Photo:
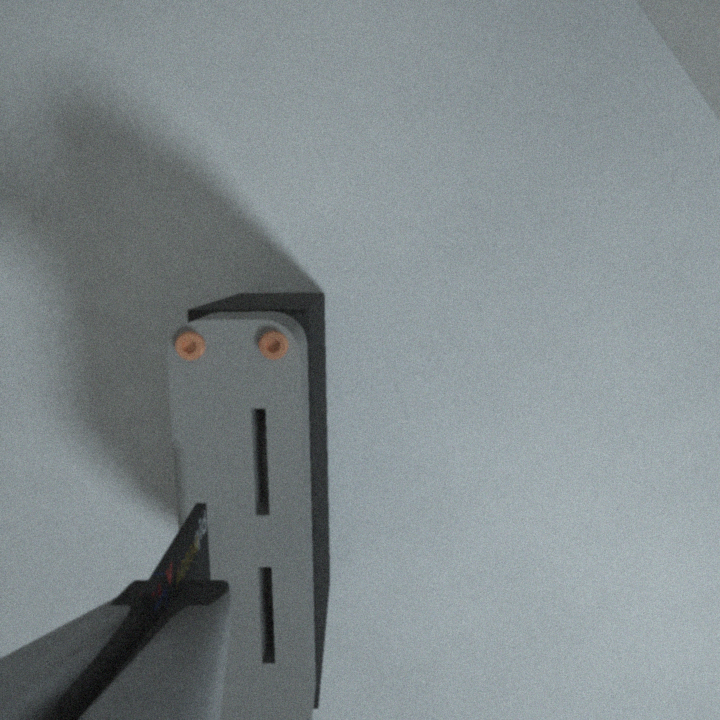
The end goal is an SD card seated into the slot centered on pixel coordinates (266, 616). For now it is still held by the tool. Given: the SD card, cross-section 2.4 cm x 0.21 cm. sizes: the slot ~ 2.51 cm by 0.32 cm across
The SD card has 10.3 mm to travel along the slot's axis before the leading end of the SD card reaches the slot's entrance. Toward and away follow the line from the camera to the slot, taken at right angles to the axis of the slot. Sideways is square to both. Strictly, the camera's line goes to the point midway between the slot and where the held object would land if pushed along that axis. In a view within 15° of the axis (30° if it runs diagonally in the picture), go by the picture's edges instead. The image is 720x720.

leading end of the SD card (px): (204, 555)
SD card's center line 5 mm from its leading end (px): (198, 568)
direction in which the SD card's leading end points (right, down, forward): [0.00, -0.19, 0.98]
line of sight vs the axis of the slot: 35°
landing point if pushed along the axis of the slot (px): (216, 532)
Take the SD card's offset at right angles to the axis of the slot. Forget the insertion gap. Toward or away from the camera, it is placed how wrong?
Too much toward the camera
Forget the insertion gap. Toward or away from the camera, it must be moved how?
Away from the camera
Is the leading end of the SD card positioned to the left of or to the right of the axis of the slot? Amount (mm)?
left, 18 mm
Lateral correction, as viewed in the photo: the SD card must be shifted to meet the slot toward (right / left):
Right
